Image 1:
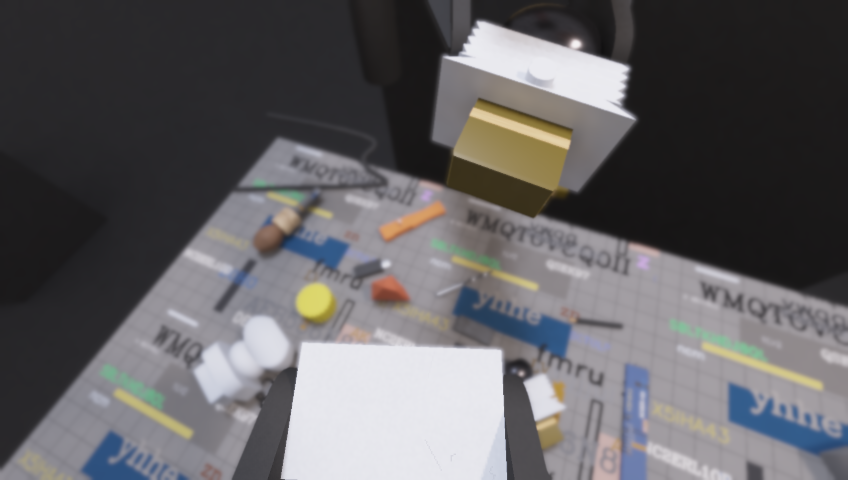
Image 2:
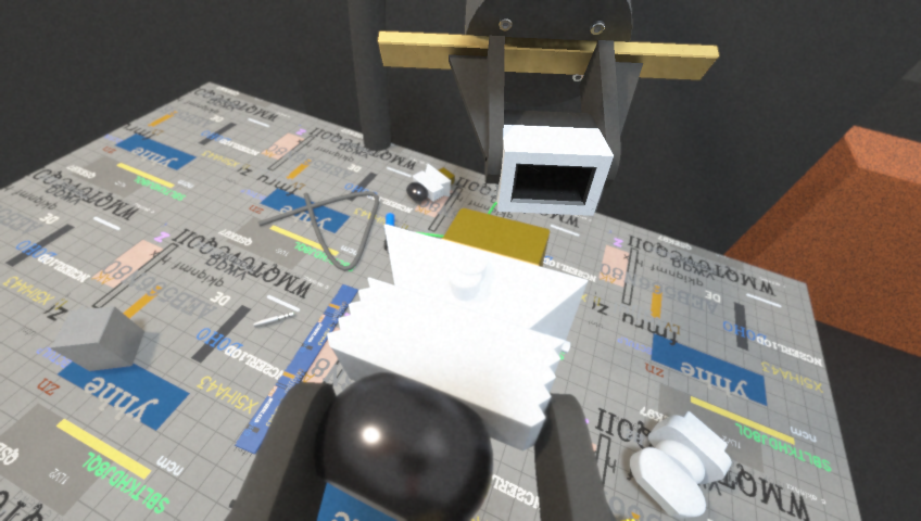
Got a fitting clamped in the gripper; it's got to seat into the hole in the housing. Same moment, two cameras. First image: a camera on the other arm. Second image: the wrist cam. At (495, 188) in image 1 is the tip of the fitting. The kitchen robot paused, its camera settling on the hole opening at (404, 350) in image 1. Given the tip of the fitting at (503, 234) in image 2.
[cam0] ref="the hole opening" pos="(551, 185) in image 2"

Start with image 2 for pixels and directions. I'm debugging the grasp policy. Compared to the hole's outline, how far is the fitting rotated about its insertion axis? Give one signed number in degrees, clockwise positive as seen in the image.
-2°
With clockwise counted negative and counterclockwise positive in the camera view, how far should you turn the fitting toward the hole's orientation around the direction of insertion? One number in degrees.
-2°
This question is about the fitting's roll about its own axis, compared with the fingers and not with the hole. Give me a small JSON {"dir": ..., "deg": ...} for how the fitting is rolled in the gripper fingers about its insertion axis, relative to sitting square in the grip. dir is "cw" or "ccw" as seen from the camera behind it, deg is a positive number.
{"dir": "ccw", "deg": 3}
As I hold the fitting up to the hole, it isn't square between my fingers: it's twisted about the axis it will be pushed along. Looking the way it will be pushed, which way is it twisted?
Counterclockwise
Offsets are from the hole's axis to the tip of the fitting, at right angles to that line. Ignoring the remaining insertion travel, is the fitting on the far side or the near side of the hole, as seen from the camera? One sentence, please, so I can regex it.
It is on the near side.
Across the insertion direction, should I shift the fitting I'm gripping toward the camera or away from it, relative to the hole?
I should shift it away from the camera.
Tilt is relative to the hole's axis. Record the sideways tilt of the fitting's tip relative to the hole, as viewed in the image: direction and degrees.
Right, 21°
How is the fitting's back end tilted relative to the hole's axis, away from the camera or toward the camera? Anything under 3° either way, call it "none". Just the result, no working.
none
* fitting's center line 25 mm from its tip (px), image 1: (523, 115)
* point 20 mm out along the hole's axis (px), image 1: (409, 257)
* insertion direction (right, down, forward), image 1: [-0.03, 0.93, -0.36]
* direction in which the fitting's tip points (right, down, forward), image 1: [-0.38, 0.82, -0.44]
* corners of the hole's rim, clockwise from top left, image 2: (518, 166), (593, 169), (582, 203), (513, 200)
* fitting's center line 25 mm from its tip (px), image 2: (468, 310)
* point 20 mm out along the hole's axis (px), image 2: (561, 221)
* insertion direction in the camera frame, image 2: [0.03, -0.69, 0.73]
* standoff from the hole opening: 34.7 mm
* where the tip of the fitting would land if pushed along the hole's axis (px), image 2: (498, 166)
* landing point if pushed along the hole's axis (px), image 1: (503, 352)
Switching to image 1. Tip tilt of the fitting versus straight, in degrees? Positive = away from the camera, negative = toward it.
-8°
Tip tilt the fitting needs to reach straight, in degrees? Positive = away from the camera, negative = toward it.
+8°
